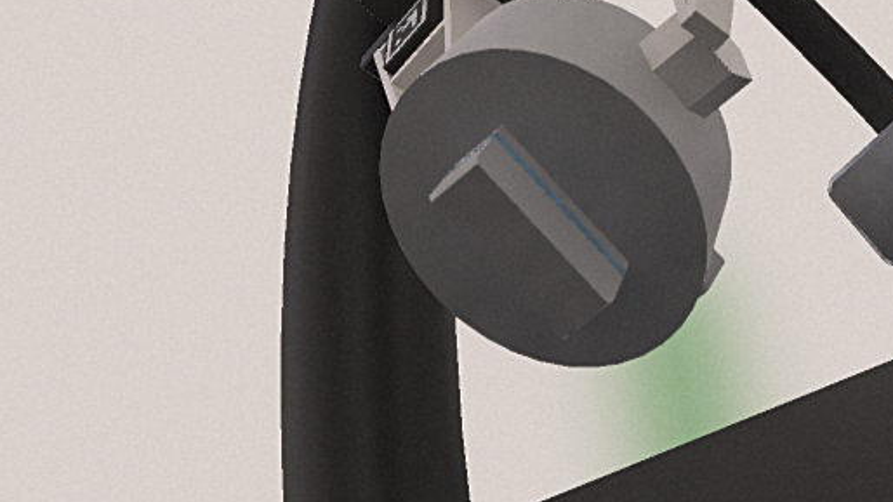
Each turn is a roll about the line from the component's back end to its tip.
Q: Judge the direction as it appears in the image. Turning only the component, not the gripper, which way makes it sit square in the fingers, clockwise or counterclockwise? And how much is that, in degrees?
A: counterclockwise, 6°
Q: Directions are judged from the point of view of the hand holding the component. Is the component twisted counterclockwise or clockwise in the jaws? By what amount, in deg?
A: counterclockwise, 6°
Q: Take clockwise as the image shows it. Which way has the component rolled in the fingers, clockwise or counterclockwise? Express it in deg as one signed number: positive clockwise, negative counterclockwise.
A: 6
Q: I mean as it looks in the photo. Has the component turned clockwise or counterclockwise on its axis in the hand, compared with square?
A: clockwise
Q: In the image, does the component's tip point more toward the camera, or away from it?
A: toward
